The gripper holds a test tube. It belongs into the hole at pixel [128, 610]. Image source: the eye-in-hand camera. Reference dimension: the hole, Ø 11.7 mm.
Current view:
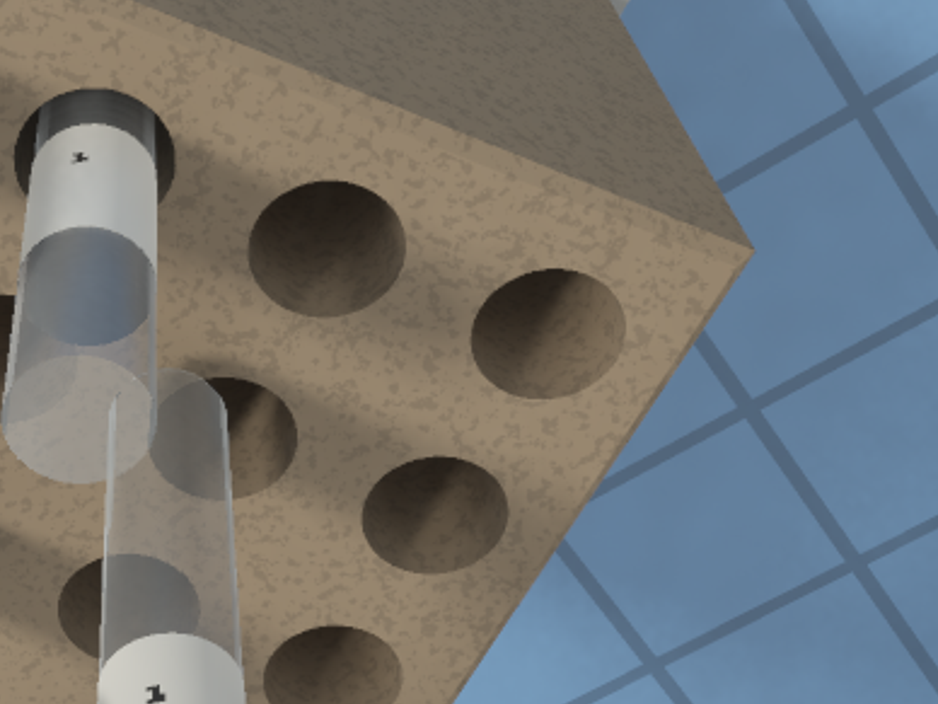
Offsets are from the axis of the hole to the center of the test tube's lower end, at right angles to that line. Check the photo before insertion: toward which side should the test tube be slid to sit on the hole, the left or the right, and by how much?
The left, 3 mm
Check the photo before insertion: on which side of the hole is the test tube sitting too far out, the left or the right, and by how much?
The right, 3 mm
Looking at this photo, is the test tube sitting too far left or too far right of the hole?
It's sitting too far right.
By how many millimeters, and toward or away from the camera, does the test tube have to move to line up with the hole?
22 mm away from the camera.
